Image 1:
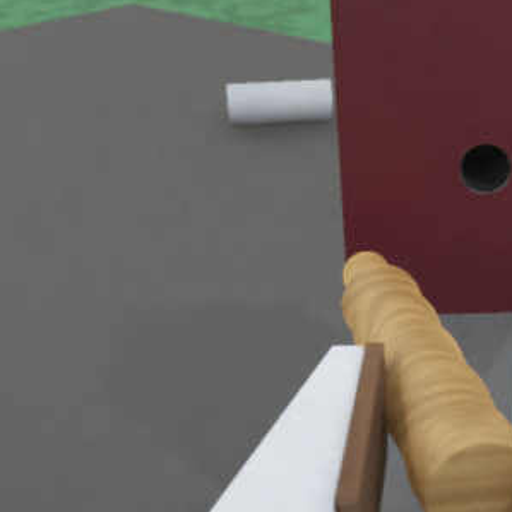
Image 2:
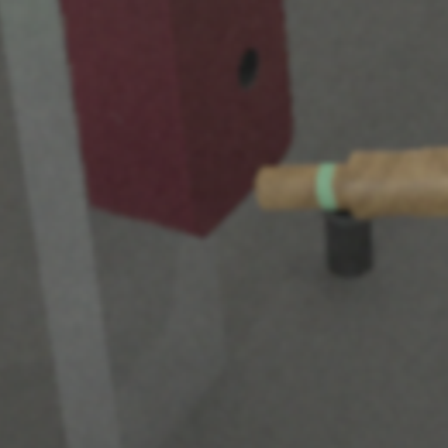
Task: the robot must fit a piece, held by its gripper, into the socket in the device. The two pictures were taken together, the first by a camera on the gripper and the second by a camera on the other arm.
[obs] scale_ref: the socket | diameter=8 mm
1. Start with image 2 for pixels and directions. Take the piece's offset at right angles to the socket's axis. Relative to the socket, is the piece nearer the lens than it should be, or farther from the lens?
Nearer

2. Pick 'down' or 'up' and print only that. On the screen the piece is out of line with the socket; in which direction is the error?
down

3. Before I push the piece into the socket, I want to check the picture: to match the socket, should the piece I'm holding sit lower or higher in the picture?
higher

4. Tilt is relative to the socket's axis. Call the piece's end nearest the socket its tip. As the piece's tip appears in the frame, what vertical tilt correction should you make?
Tip tilted up

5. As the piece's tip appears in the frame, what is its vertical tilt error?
Tip tilted down

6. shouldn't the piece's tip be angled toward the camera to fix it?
no

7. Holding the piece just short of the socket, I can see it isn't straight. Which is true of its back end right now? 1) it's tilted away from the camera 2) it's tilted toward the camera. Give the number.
1

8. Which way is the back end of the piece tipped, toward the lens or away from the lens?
Away from the lens
